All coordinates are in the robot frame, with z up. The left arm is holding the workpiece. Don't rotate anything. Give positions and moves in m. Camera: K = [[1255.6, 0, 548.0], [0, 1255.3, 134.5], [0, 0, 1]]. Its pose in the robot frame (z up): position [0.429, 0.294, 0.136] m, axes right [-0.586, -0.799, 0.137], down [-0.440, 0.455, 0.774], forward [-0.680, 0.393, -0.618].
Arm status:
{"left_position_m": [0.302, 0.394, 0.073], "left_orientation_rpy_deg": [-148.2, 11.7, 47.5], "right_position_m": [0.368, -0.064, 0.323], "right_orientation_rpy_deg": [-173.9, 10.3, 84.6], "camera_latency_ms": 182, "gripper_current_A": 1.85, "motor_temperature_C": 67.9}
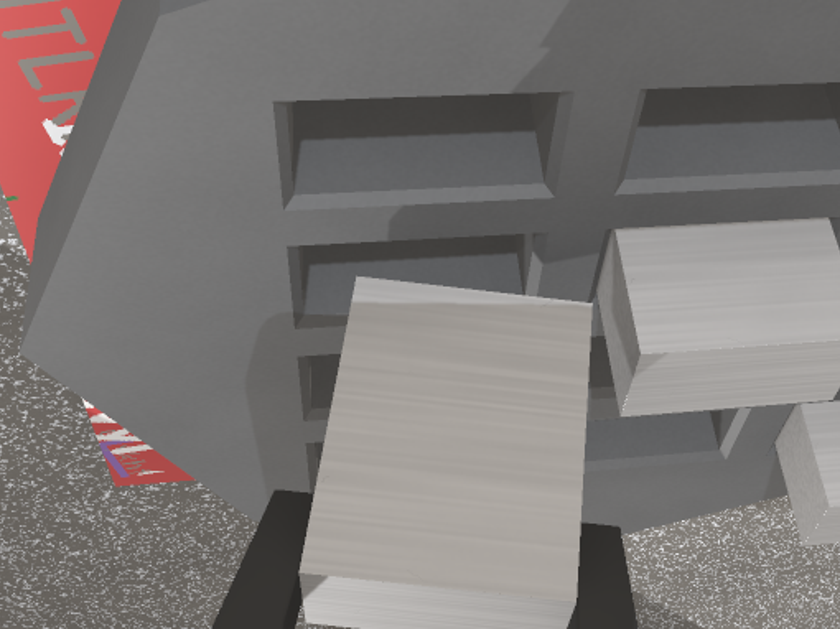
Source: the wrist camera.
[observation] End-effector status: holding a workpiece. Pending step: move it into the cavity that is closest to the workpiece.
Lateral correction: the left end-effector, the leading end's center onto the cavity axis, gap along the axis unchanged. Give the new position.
[0.307, 0.399, 0.073]
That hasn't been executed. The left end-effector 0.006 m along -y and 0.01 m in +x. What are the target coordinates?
[0.312, 0.388, 0.073]
